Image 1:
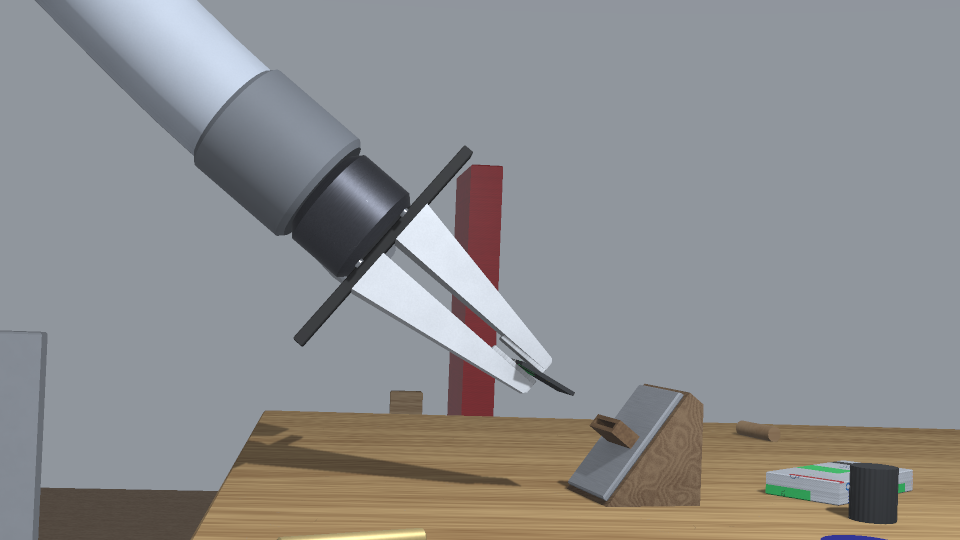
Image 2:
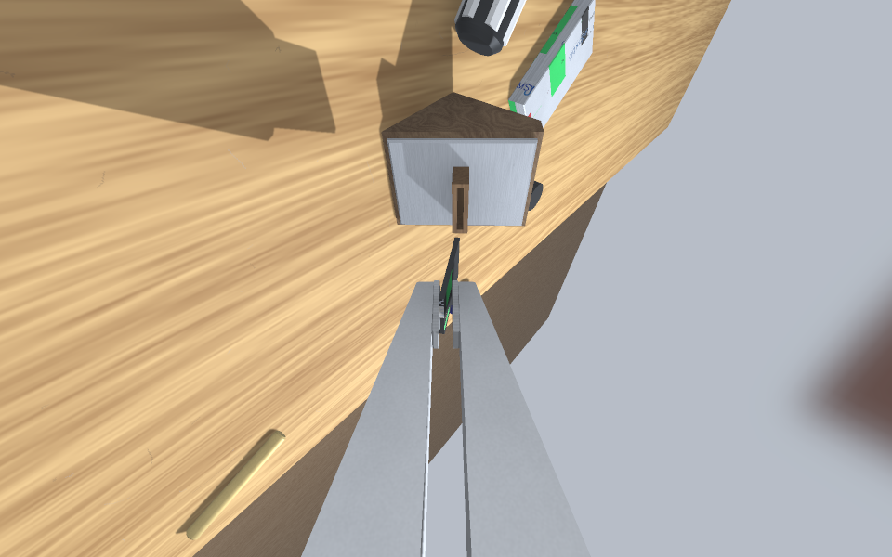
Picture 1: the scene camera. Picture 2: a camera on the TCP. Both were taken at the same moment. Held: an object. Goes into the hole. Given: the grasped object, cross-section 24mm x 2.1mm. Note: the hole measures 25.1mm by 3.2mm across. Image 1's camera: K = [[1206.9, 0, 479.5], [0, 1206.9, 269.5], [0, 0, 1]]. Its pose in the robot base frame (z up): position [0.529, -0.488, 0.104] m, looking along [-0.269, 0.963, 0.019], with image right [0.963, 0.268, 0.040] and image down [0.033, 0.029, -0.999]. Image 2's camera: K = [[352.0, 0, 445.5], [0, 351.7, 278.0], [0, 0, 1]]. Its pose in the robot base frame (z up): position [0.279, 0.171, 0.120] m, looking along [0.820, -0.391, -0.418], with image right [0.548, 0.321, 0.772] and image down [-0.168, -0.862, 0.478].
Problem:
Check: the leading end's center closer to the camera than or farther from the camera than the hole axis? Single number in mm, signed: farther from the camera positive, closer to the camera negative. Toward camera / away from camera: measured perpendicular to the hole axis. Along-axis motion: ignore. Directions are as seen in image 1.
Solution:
-3.0

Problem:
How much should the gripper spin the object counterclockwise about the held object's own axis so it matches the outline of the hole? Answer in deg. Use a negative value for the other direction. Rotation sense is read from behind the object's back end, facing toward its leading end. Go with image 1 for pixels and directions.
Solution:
1

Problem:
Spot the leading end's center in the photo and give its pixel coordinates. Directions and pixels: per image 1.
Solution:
(566, 392)

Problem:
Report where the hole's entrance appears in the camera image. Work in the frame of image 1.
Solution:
(604, 423)

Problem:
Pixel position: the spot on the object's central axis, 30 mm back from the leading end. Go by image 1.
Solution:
(518, 363)

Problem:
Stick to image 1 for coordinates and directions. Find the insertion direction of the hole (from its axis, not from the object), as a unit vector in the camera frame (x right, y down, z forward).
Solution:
[0.74, 0.64, 0.22]

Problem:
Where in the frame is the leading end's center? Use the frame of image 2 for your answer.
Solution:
(456, 257)

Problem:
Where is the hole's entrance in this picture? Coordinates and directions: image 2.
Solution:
(460, 210)

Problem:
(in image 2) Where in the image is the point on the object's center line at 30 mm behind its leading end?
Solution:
(442, 313)

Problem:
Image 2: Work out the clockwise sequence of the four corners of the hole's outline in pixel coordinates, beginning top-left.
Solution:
(456, 188), (463, 188), (463, 229), (456, 229)

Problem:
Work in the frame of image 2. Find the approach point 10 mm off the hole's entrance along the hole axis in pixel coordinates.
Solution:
(459, 224)

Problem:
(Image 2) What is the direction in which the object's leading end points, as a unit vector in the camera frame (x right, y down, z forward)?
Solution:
[0.19, -0.75, 0.63]

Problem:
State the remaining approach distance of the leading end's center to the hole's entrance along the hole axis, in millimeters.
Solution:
28.0 mm

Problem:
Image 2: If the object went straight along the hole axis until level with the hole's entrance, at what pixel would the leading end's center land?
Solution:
(457, 215)

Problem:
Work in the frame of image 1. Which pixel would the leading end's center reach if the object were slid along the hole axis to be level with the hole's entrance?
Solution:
(605, 425)

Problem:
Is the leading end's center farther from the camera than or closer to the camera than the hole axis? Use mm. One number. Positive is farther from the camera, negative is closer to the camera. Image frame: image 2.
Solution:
2.8

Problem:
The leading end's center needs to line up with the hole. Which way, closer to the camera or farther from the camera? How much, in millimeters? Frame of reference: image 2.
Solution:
Closer, 2.8 mm
